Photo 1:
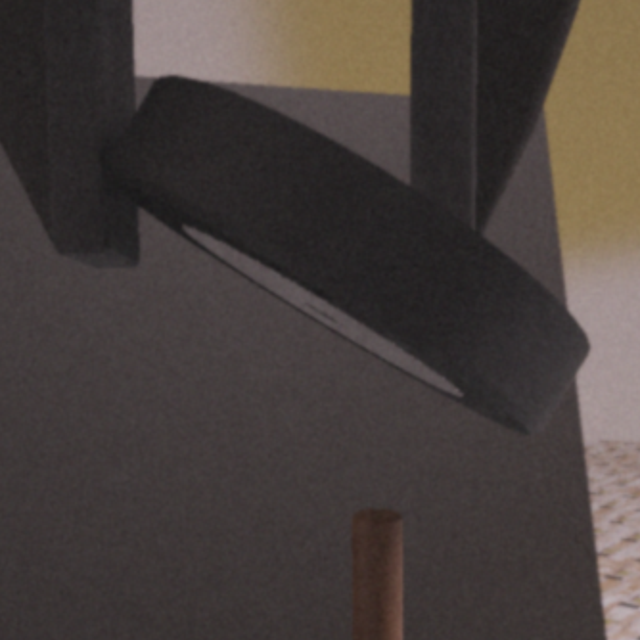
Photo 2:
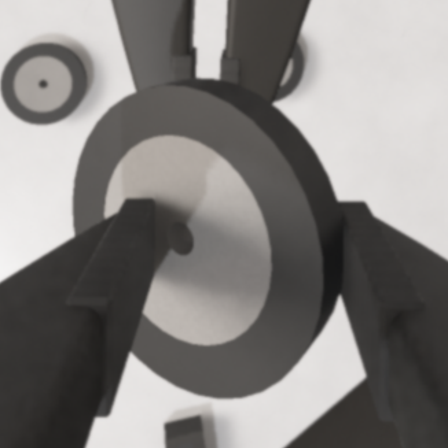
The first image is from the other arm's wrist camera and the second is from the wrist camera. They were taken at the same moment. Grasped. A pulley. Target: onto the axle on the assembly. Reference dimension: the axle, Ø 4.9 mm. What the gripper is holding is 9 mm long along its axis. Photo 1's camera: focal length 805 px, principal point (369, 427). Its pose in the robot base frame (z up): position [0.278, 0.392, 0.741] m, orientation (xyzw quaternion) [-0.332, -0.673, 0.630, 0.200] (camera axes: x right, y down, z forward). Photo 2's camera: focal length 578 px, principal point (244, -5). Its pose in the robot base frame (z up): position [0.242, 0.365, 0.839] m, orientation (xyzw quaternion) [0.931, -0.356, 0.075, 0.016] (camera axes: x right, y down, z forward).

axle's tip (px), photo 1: (377, 513)
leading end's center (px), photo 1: (325, 315)
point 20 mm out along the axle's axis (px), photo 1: (377, 303)
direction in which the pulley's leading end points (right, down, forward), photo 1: [-0.51, 0.86, 0.03]
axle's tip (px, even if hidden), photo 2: (194, 169)
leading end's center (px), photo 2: (213, 217)
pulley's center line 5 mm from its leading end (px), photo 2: (196, 228)
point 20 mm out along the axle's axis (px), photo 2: (183, 200)
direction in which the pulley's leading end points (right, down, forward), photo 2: [0.51, -0.02, 0.86]
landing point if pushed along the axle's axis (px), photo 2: (218, 185)
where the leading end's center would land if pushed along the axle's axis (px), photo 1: (326, 506)
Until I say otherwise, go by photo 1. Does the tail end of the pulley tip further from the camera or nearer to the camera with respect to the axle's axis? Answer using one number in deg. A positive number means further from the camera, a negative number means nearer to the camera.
5
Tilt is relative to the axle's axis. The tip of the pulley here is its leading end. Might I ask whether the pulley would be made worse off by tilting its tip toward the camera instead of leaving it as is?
Yes
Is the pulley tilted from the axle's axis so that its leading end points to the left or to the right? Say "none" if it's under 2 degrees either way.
left
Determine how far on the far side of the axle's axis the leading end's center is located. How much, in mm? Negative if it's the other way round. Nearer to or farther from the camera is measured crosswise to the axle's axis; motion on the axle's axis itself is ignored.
3.0
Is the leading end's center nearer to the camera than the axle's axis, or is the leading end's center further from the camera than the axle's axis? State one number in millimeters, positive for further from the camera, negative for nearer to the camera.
3.0
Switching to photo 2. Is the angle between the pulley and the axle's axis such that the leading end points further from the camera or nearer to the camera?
nearer
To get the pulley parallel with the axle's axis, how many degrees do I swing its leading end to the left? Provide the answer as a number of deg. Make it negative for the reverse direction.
29
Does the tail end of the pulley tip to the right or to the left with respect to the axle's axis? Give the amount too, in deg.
left, 29 degrees
